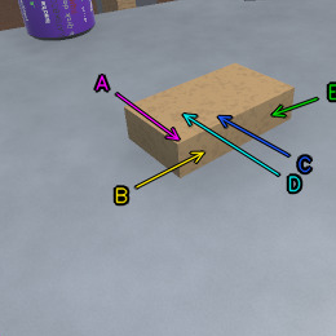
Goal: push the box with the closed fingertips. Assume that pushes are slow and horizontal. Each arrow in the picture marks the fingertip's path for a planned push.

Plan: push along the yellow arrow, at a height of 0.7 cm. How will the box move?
It slides, and turns counterclockwise by about 15° (seen from above).
